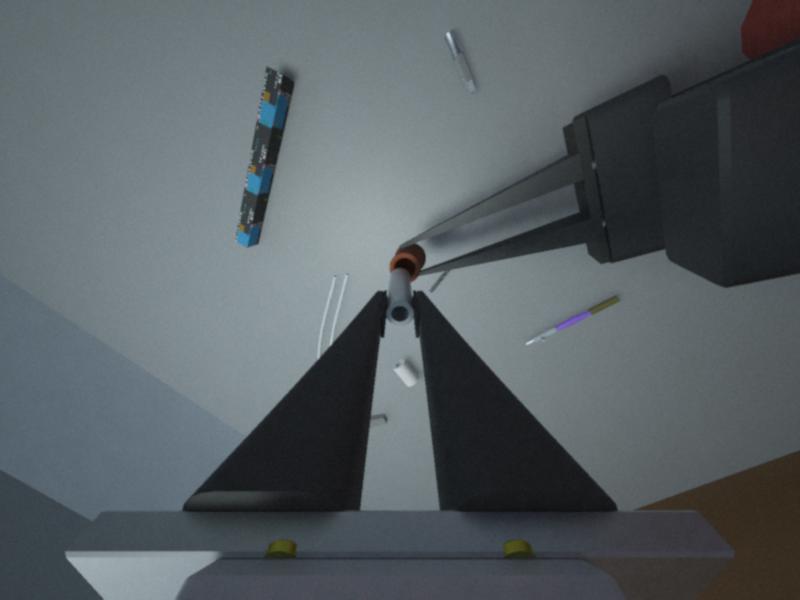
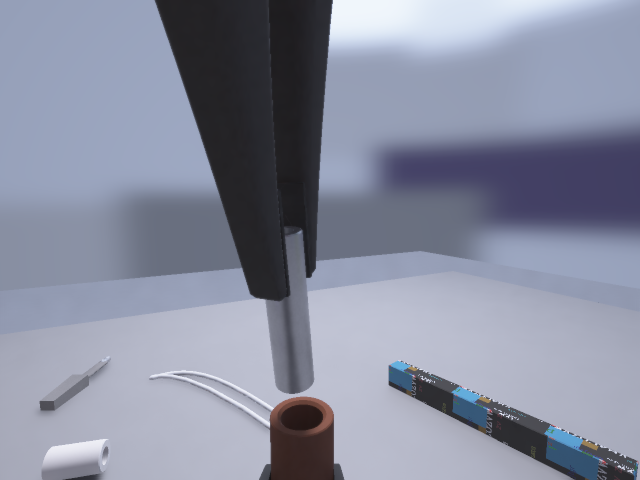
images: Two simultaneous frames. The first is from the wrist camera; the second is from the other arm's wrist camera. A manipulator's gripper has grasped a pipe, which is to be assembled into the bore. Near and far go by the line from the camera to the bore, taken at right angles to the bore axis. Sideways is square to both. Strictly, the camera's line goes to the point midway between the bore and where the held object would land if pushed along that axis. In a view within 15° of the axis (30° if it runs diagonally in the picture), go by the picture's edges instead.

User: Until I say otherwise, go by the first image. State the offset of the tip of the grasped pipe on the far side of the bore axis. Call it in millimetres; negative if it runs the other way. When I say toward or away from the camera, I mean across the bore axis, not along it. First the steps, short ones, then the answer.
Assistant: The first image: leading end at (400, 278), bore at (404, 268)
The second image: leading end at (294, 380), bore at (301, 414)
Let g be the gap along the axis, d the offset away from the first image's camera, and s the offset to the right in the first image
s ≈ 0.3 mm
In the first image it looks 7.4 mm out along the axis: 0.32 g + 0.95 d = 7.4
In the second image it looks 11.4 mm out along the axis: 0.83 g + 0.45 d - 0.33 s = 11.4
Solving: g = 11.8 mm, d = 3.8 mm
So: 3.8
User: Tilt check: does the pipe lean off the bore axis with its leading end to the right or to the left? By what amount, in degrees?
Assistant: Left, 9°
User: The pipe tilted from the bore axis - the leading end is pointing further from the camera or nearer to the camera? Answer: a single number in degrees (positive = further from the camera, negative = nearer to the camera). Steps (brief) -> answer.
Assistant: Leading end at (400, 278)
50 mm back along its center line: (400, 308)
If it were straight, that would be at (383, 308)
The difference has a component of 7.1 px nearer to the camera
At about 1.67 px/mm, that's 7.1 / 1.67 = 4.3 mm
Its rear end leans asin(4.3 / 50) = 5° that way, so its leading end points further from the camera
So: 5
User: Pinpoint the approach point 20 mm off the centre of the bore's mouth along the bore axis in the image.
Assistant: (400, 277)
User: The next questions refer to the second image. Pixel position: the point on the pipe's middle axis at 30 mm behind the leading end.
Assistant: (287, 306)
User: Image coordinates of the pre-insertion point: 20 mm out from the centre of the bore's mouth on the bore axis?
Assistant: (301, 362)
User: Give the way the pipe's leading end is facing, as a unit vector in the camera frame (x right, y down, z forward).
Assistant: [0.06, 0.96, 0.28]
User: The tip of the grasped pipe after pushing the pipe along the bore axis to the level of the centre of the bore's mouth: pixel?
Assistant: (295, 409)
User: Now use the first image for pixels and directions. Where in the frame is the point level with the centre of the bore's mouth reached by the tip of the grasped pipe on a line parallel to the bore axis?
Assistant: (402, 273)
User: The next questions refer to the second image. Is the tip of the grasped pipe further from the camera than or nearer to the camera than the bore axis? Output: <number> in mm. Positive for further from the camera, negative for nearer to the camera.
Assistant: 2.9
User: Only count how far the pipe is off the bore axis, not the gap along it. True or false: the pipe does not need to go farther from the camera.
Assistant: True
